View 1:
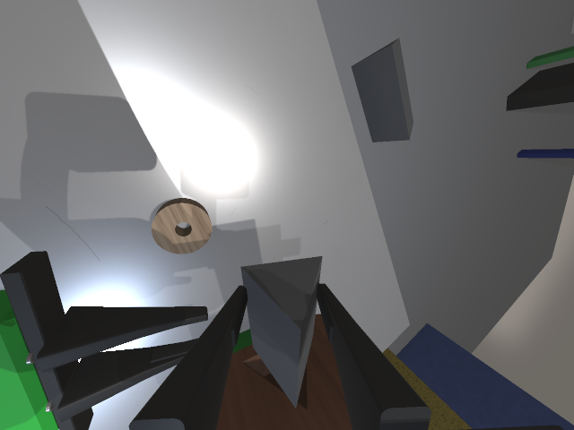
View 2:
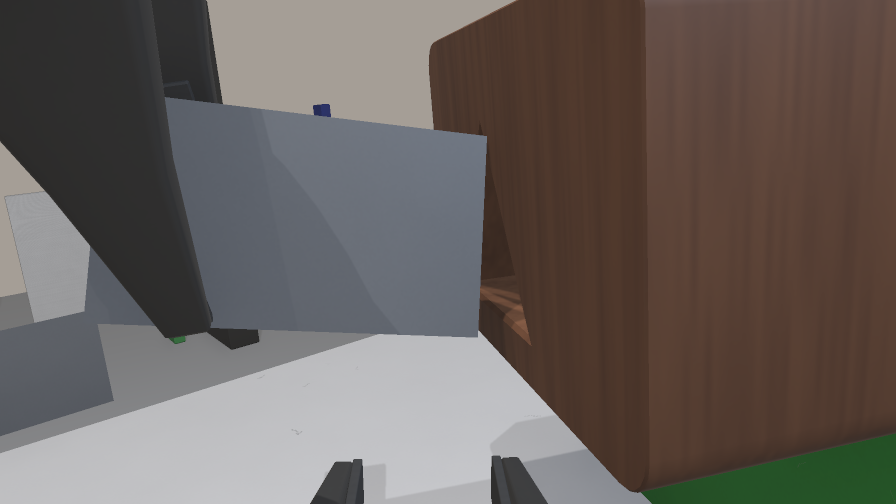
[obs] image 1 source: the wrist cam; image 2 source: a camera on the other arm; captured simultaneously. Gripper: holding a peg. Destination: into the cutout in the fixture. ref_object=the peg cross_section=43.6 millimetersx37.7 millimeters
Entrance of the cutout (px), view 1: (284, 362)
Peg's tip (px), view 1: (287, 360)
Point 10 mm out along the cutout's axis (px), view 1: (283, 352)
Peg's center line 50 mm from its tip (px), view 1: (287, 312)
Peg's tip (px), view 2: (465, 240)
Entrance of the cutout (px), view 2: (488, 249)
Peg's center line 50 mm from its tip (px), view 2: (241, 223)
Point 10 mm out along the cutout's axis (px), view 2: (447, 255)
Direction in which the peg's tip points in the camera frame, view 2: [0.96, 0.07, 0.26]
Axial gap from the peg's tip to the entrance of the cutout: 5.0 mm
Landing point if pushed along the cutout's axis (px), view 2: (486, 238)
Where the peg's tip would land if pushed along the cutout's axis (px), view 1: (287, 365)
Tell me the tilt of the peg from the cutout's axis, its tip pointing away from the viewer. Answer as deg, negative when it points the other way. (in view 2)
3
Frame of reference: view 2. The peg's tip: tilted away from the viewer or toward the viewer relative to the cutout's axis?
Away
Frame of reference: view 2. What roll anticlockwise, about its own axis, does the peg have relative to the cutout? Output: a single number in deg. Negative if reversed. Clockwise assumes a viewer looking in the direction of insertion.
-15
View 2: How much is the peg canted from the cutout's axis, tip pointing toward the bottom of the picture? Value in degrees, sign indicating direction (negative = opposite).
11
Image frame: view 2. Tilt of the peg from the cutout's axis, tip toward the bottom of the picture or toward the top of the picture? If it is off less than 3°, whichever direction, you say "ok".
Down
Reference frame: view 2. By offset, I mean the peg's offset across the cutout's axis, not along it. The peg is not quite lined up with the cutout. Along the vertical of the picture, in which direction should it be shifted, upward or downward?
Downward
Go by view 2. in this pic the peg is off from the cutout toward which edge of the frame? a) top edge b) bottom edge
a
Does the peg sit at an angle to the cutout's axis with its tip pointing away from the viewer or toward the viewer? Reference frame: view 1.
Away
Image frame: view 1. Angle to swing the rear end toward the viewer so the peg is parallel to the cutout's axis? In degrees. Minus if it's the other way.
-11
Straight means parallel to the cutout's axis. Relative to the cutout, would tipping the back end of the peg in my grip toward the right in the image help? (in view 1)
No
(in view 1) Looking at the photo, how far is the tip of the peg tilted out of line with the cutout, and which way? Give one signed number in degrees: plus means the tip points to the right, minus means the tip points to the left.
-4°
